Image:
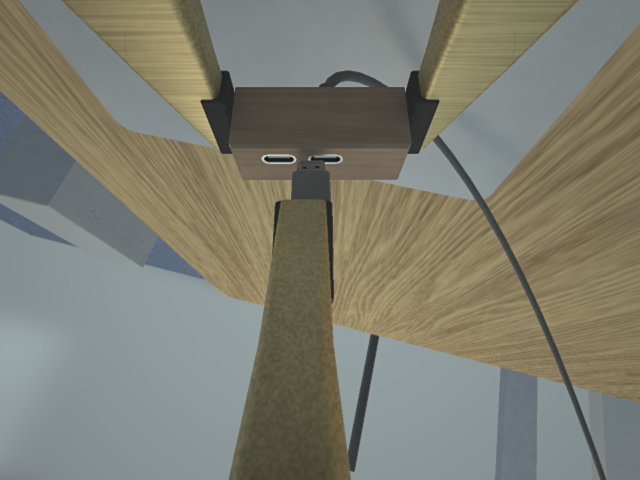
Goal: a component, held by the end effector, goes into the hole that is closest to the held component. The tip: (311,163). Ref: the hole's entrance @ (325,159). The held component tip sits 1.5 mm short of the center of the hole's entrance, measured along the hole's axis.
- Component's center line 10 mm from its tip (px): (311,186)
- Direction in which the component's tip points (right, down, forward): [-0.02, -0.80, 0.60]
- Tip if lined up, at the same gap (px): (325,163)
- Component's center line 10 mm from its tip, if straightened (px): (310,192)
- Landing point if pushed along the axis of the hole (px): (311,159)

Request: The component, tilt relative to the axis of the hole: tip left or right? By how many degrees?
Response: Left, 1 deg

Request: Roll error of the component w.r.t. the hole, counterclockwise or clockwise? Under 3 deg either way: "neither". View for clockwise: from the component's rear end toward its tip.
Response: neither

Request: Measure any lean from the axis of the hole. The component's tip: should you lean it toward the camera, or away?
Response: toward

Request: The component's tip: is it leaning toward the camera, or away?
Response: away
